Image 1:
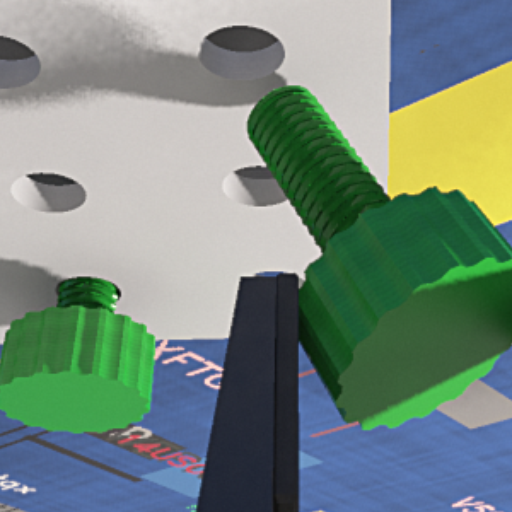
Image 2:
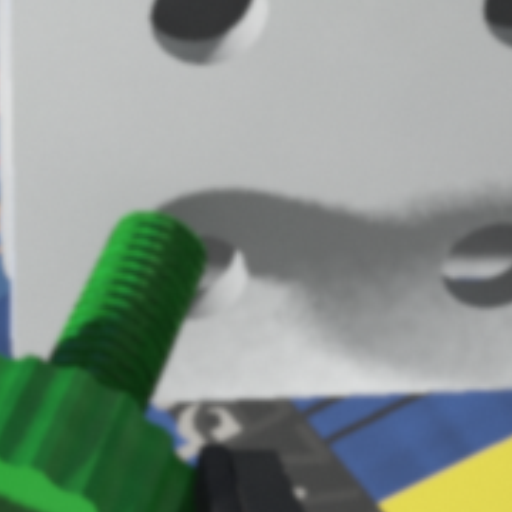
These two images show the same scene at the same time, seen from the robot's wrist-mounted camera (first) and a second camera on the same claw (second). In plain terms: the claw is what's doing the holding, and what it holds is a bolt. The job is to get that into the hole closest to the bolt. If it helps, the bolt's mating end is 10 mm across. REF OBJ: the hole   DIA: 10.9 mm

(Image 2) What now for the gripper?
Tilt the bolt's back end 28° to the right, pivoting on its tip. Move the bolt 2 mm to the right and 8 mm further from the camera. Then slide it straight in.
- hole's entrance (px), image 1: (241,53)
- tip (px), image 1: (279,114)
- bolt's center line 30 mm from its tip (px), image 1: (405,296)
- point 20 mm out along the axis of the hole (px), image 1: (235,196)
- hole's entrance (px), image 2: (193,278)
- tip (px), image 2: (160,246)
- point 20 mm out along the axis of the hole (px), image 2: (237,420)
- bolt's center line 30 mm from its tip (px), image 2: (48,490)
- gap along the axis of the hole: 4 mm
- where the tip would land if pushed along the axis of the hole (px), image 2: (153,221)
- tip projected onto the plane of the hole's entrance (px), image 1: (279,88)

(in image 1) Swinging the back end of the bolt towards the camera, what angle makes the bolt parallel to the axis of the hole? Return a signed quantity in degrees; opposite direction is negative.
-11
